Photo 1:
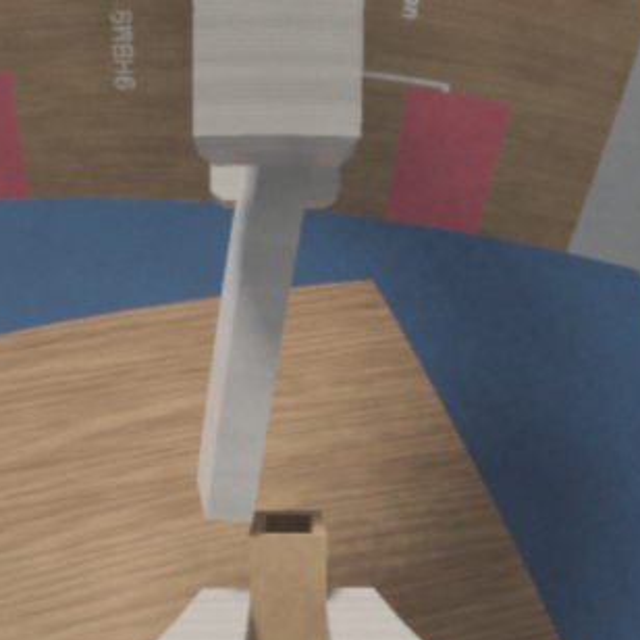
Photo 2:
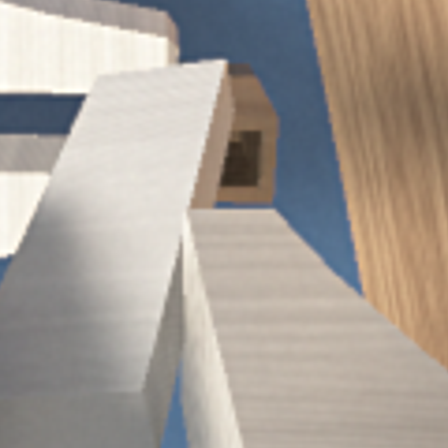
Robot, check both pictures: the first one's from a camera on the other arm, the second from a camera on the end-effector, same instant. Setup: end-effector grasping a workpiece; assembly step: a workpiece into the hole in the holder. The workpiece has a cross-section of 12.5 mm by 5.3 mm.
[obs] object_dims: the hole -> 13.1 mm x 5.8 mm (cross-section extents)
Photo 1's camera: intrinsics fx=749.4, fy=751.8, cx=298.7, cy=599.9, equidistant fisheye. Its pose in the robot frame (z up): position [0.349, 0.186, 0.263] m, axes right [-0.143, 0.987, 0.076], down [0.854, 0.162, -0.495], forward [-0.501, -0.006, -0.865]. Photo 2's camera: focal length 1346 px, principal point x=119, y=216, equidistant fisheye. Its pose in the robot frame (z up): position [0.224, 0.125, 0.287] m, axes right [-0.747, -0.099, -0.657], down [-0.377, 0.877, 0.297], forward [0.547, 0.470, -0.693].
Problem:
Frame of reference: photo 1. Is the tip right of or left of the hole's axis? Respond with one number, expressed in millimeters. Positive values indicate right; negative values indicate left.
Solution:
-8
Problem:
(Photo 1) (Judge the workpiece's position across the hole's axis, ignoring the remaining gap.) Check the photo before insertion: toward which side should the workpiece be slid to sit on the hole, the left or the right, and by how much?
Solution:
The right, 8 mm
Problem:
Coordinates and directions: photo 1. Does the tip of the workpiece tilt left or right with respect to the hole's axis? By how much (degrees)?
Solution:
Left, 9.0 degrees
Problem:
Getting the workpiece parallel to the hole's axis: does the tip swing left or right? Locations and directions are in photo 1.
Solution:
Right
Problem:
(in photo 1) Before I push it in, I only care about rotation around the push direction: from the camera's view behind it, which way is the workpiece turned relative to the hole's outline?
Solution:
Counterclockwise
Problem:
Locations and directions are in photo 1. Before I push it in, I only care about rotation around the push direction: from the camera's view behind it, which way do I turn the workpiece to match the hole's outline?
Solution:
Clockwise
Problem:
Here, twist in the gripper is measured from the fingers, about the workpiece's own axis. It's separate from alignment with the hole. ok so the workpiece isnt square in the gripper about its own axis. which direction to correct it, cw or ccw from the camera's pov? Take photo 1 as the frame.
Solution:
cw
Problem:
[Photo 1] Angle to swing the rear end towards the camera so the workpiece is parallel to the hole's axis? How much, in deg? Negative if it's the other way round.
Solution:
-11.5
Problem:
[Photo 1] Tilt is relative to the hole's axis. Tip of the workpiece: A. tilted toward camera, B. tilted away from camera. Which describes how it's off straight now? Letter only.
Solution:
B
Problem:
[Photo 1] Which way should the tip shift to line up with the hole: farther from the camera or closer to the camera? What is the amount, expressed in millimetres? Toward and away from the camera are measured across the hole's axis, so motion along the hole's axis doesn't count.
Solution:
Farther, 3 mm
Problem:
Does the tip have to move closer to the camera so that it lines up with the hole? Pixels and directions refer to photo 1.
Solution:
No
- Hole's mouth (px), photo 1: x=287, y=522
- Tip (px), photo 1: x=222, y=499
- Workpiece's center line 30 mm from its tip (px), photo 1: x=261, y=246
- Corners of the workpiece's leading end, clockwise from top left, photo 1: x=196, y=479, x=237, y=482, x=252, y=522, x=206, y=518
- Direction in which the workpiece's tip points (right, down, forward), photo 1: [-0.17, 0.87, 0.47]
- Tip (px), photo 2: x=166, y=92
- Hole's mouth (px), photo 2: x=195, y=159
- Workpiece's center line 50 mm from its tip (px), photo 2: x=61, y=402
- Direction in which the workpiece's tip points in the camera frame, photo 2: [0.16, -0.48, 0.86]
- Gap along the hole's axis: 4 mm
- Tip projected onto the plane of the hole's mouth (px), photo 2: x=163, y=83
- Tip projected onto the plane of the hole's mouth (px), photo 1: x=223, y=528
